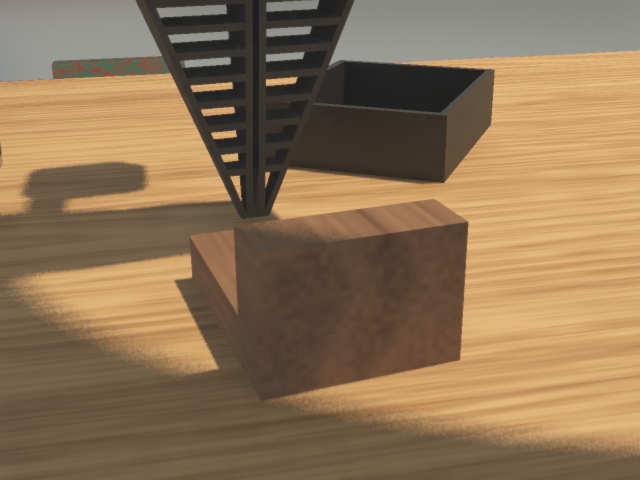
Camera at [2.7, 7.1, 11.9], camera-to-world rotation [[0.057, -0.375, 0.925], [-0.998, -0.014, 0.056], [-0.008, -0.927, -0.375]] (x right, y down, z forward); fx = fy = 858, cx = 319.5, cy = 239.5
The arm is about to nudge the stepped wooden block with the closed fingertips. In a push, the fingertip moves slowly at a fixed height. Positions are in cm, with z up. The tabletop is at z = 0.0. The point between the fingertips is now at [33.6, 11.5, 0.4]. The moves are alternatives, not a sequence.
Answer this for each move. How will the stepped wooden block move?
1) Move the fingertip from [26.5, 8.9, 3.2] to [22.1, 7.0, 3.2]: It slides along with almost no turn.
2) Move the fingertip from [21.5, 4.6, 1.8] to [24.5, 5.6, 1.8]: It slides, and turns counterclockwise by about 10° (seen from above).
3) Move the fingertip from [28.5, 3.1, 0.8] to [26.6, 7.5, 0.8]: It slides, and turns counterclockwise by about 10° (seen from above).
